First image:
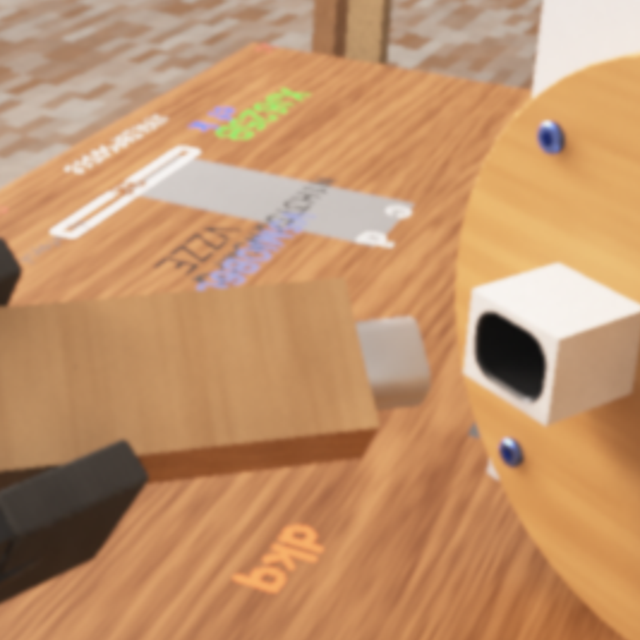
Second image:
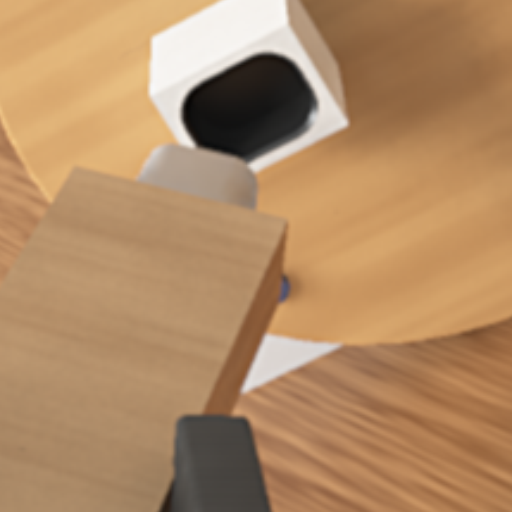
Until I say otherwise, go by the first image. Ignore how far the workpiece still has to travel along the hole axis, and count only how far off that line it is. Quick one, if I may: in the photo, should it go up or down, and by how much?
Down, 3.9 mm

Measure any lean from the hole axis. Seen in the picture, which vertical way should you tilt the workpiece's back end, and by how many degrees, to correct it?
Down, 12°

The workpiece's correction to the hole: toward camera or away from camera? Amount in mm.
Toward camera, 4.9 mm.

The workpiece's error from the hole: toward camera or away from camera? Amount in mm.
Away from camera, 4.9 mm.

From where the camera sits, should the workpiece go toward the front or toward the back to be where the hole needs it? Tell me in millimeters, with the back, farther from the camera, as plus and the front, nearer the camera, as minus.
-4.9 mm

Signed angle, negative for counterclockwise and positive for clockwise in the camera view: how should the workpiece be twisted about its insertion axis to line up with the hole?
-35°

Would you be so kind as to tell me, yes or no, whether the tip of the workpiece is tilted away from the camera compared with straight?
No

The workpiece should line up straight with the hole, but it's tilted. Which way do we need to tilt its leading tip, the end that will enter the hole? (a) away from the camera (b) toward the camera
a
